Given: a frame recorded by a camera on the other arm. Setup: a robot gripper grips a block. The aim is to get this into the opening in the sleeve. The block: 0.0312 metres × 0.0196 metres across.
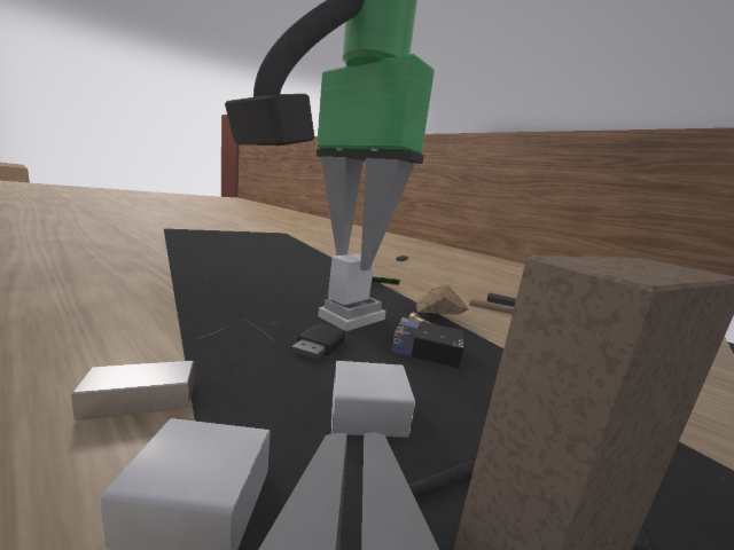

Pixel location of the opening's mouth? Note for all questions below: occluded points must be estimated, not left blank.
[354, 300]
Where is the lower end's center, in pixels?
[348, 298]
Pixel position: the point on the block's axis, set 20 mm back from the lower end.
[351, 275]
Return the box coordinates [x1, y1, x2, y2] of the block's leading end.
[326, 291, 369, 305]
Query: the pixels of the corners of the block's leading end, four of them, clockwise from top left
[326, 297], [353, 291], [369, 298], [343, 305]
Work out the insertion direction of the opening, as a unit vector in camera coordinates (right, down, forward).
[-0.12, 0.96, 0.25]
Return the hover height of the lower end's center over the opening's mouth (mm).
1
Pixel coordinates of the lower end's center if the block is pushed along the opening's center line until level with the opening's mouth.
[348, 299]
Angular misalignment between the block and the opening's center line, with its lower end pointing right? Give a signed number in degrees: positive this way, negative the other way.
-0.7
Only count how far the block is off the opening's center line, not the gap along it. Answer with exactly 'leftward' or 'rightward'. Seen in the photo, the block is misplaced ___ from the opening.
leftward
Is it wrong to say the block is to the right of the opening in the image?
Yes
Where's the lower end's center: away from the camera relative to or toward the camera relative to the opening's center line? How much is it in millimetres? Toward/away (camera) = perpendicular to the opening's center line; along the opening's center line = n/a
Hard to tell from this view: somewhere between 1 mm toward and 11 mm away. A closer look or another angle would help.
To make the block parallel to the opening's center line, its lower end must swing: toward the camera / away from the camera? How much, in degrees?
0.6 deg toward
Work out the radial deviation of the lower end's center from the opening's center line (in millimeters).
5
